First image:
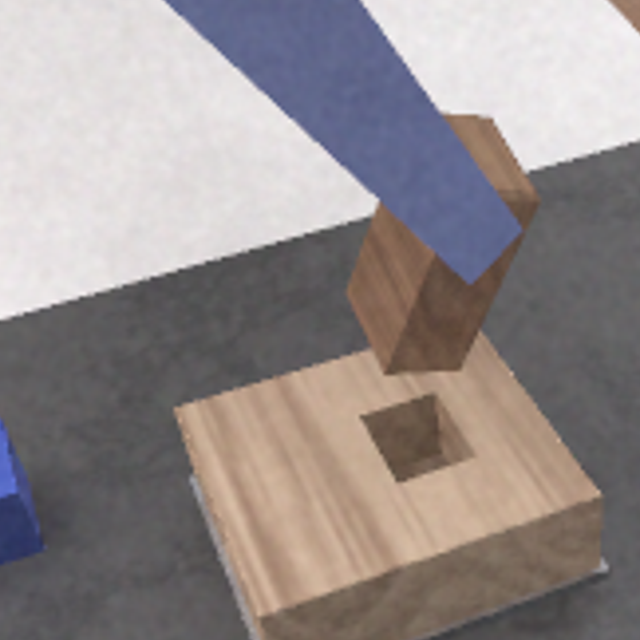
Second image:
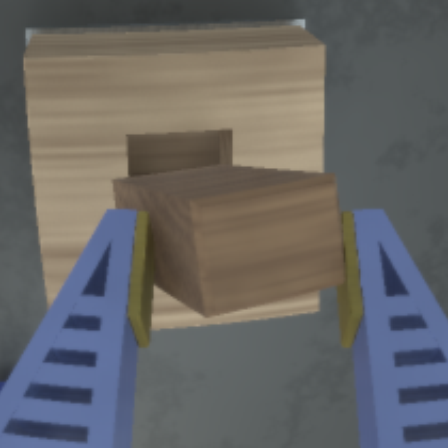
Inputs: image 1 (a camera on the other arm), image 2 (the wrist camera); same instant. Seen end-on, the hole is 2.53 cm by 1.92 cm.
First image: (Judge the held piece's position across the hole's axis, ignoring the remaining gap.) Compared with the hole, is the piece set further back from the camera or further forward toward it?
Further back
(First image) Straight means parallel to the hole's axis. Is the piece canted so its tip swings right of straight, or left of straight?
Left
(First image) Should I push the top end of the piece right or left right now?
Left
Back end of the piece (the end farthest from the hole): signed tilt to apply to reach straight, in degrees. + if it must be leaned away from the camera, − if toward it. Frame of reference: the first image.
8°
